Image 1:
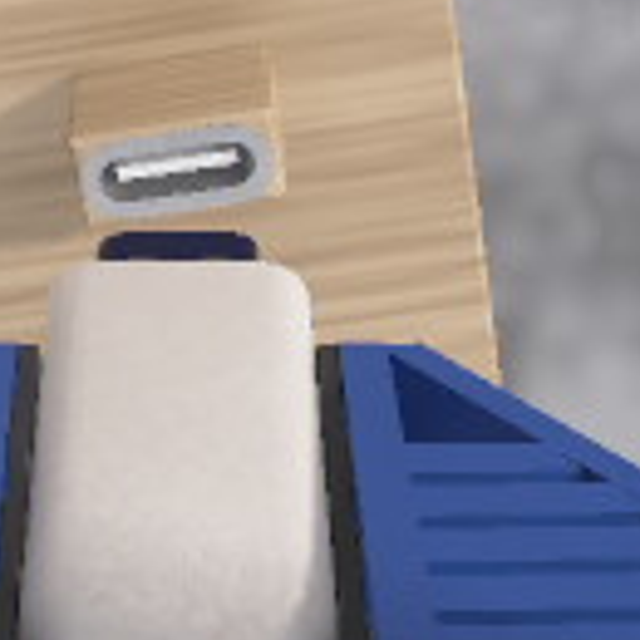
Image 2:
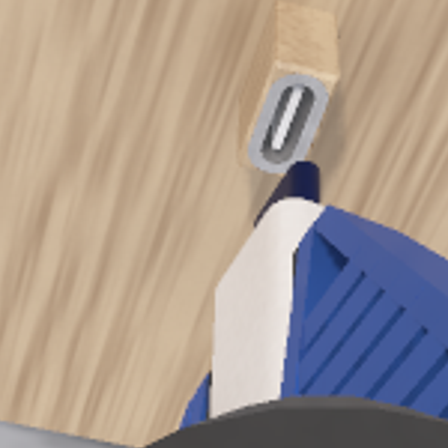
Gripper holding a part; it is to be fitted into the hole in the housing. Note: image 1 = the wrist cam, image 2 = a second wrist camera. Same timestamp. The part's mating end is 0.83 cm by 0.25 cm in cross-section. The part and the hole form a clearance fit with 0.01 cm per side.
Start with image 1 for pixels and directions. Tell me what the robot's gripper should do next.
Turn the part 10 degrees counterclockwise, as seen from its back end. Then guide it straight in.
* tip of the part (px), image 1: (178, 251)
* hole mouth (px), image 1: (177, 172)
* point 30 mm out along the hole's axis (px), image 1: (177, 487)
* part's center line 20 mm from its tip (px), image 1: (178, 472)
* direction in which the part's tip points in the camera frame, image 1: [0.00, -0.44, 0.90]
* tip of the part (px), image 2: (286, 196)
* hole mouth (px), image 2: (287, 124)
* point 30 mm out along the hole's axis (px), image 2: (287, 404)
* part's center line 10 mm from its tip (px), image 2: (286, 288)
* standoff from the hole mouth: 9 mm
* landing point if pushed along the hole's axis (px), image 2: (286, 124)
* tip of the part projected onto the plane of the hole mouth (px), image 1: (178, 170)
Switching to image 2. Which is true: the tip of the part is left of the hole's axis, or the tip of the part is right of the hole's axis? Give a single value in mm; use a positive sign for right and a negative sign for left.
0
